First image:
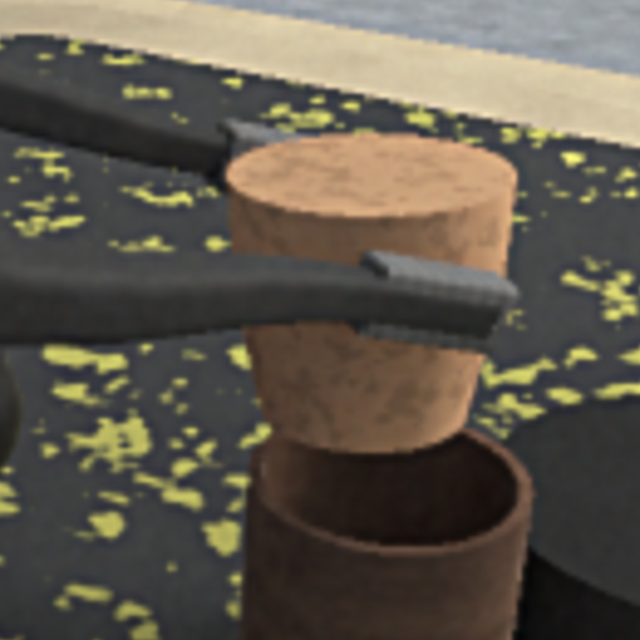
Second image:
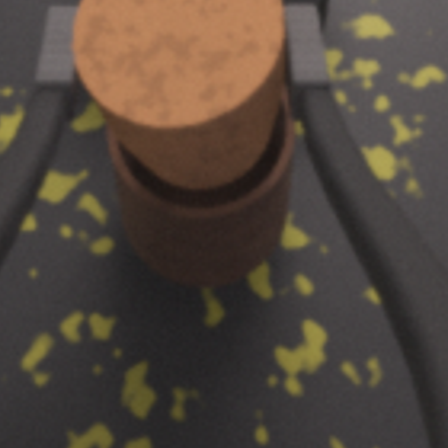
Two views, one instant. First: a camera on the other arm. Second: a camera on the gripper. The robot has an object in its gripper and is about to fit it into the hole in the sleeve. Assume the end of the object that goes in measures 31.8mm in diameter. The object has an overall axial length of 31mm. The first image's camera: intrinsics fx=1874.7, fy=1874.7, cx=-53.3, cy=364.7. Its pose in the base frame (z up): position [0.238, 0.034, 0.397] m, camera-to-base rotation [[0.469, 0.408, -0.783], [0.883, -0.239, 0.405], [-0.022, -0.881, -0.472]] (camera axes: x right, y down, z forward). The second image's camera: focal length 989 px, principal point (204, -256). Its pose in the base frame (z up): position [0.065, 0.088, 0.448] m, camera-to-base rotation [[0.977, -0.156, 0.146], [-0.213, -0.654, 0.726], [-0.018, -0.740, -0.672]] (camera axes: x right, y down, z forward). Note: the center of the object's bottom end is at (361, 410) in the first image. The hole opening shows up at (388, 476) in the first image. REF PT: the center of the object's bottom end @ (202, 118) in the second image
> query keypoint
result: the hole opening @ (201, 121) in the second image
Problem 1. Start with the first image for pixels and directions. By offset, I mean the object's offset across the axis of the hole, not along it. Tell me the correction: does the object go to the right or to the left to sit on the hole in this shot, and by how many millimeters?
To the right, 4.2 millimeters
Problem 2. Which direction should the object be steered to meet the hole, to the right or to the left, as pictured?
It should be steered to the right.
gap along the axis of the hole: 11.0 mm
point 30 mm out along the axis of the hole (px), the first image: (411, 265)
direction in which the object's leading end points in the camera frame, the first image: [0.05, 0.92, 0.38]
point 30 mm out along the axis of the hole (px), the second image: (197, 35)
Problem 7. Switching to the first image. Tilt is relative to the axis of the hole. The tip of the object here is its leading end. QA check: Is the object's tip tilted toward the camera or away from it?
The tip is tilted 5° toward the camera.
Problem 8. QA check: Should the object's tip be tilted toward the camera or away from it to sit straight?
The tip should be tilted 5° away from the camera.
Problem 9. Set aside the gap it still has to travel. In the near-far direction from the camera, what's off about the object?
It's too near the camera.
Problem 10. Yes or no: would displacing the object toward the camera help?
No
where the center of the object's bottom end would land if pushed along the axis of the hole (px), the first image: (354, 484)
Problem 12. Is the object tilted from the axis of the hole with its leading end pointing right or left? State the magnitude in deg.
right, 3°
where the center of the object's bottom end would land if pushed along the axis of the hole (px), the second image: (203, 146)
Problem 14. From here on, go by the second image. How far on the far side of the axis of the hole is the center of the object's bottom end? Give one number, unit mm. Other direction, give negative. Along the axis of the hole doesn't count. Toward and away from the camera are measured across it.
-5.0
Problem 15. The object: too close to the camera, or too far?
Too close
